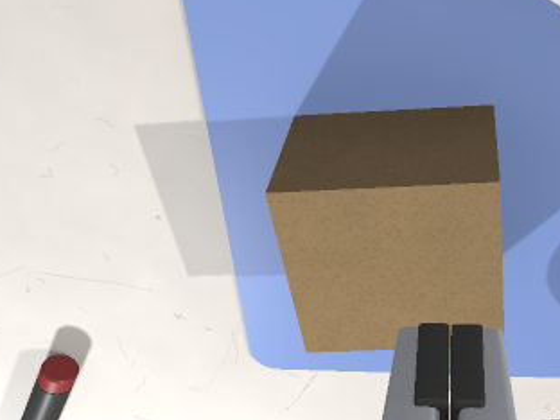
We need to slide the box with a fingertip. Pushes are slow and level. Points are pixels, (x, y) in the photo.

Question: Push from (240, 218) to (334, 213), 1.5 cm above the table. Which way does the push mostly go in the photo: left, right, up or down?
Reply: right

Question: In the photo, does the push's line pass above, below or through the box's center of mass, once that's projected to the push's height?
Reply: Through it

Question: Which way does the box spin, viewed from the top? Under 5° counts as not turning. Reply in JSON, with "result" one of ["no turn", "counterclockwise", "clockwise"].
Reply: {"result": "no turn"}
